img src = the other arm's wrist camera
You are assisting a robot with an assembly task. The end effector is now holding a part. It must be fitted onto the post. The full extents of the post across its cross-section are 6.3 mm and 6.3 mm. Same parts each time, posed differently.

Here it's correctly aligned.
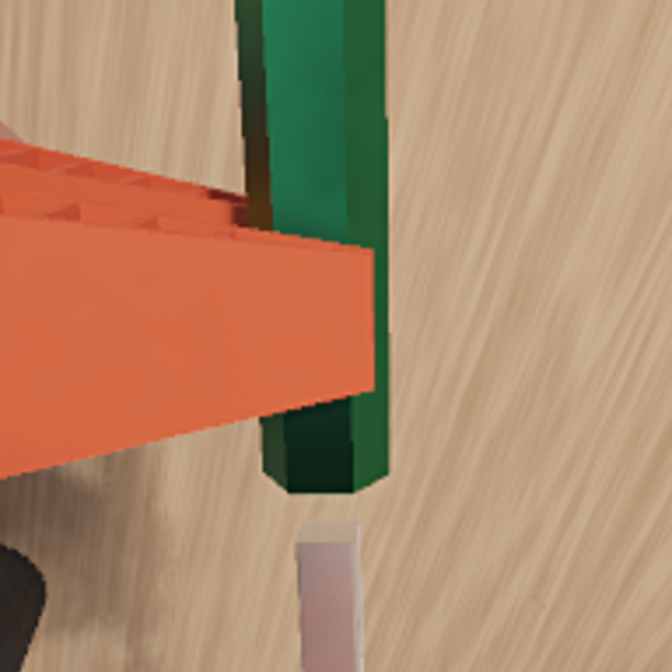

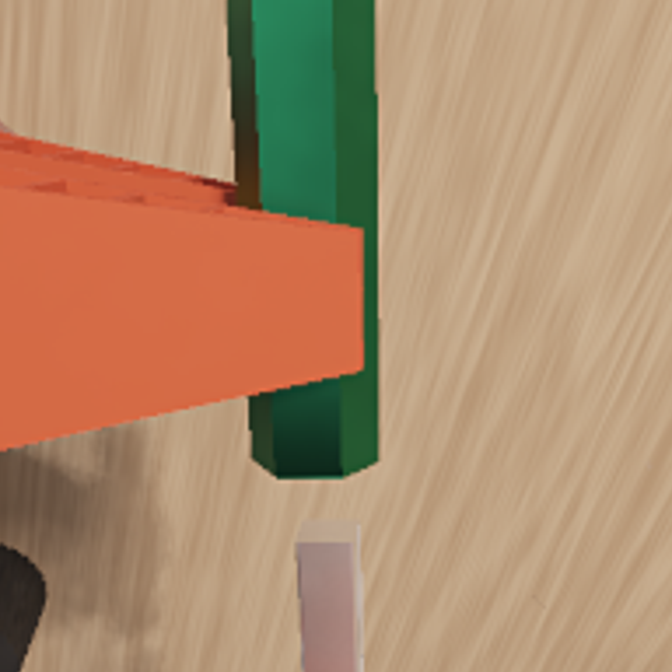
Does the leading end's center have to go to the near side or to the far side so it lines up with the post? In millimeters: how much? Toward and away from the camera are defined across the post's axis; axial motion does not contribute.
0 mm
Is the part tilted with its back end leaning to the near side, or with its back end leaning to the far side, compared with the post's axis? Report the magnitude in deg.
Far side, 2 degrees
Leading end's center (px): (315, 462)
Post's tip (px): (328, 530)
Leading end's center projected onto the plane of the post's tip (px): (318, 532)

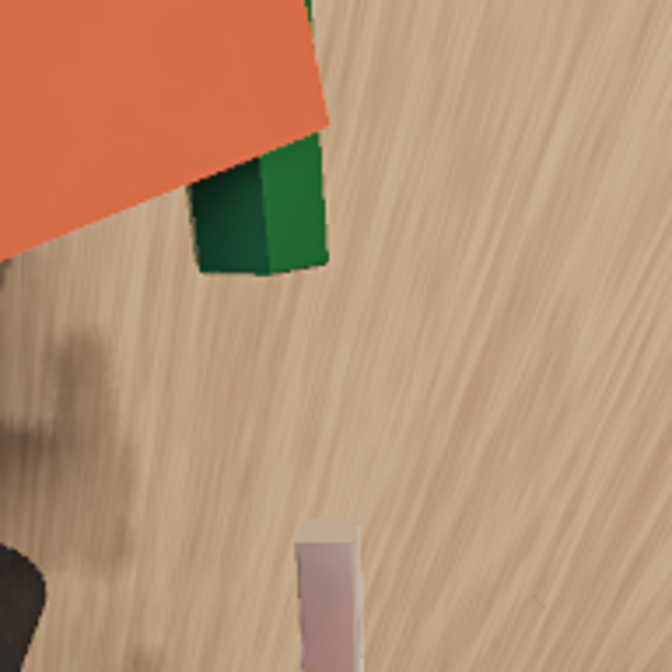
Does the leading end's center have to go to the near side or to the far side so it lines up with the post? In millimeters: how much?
Far side, 4 mm
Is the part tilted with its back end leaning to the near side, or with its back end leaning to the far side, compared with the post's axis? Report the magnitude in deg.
0 degrees
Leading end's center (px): (260, 264)
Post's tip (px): (328, 530)
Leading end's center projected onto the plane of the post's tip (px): (276, 546)

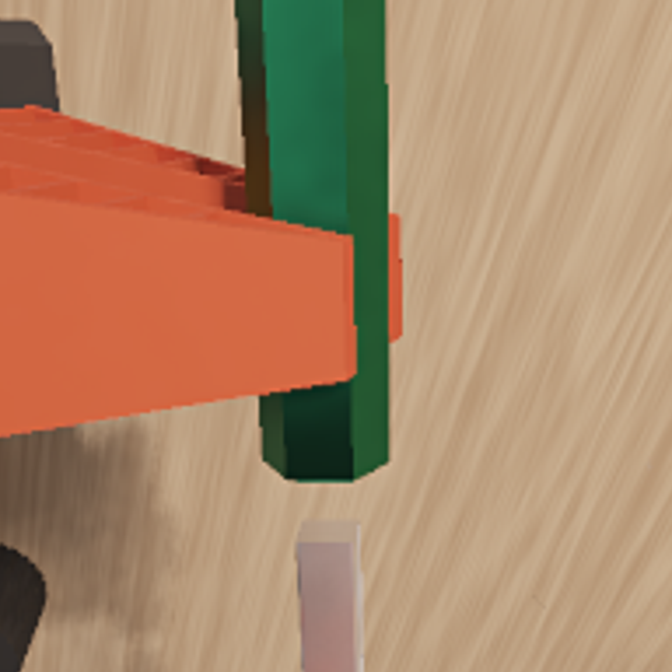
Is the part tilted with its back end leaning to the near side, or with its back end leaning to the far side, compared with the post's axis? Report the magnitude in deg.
0 degrees
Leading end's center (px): (326, 463)
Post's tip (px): (328, 530)
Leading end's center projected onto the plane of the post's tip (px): (328, 530)

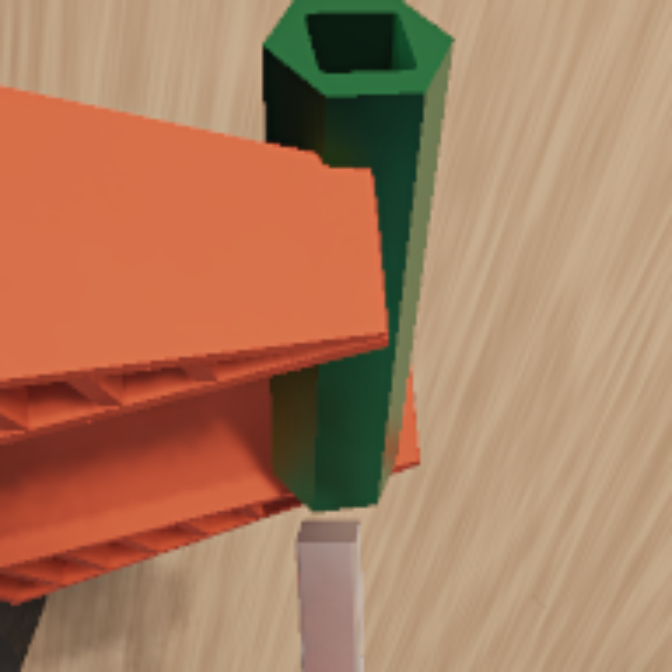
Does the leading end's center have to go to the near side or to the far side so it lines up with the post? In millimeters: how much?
Near side, 1 mm
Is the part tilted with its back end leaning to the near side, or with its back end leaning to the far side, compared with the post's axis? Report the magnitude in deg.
Near side, 33 degrees
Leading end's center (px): (335, 466)
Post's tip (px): (328, 530)
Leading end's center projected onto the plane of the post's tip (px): (337, 526)

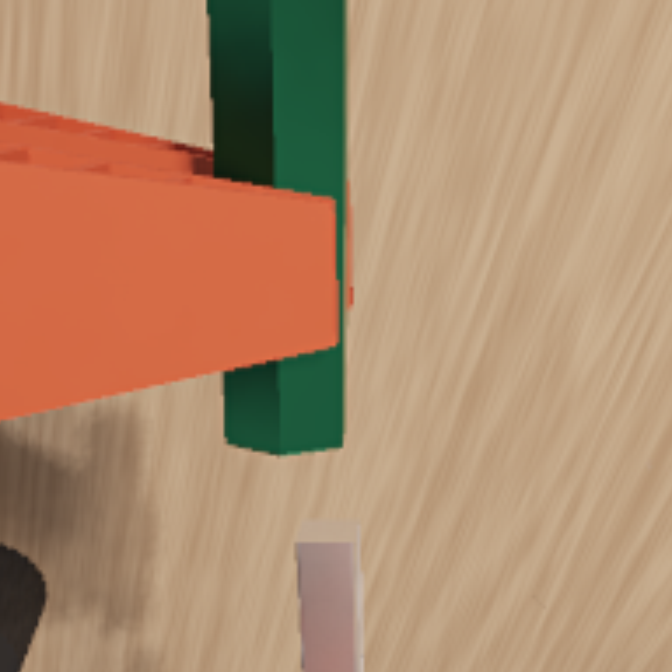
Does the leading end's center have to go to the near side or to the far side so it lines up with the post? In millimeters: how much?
Far side, 1 mm
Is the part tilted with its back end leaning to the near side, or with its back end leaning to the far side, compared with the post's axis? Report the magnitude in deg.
Far side, 2 degrees
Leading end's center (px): (287, 437)
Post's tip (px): (328, 530)
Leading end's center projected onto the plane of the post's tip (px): (292, 536)

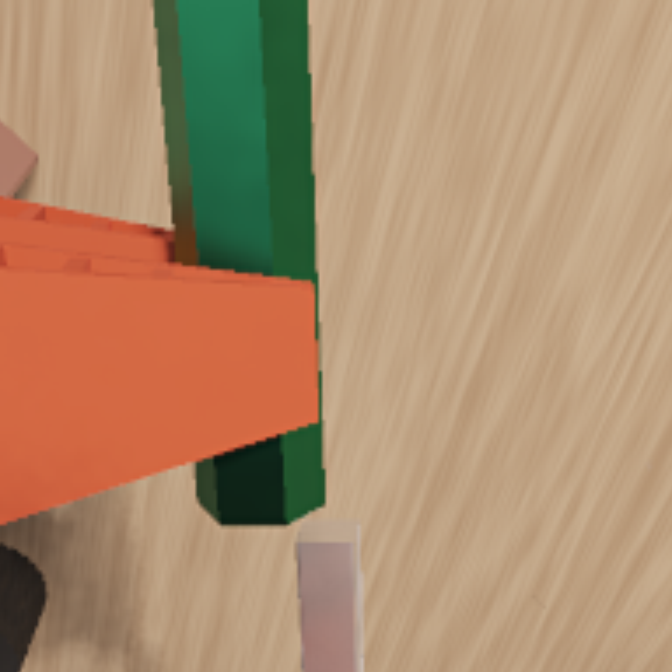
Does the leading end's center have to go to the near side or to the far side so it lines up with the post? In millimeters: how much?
Far side, 1 mm
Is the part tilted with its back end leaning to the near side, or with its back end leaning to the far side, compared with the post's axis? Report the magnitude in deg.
0 degrees
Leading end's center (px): (261, 506)
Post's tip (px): (328, 530)
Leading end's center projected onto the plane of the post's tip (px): (263, 537)
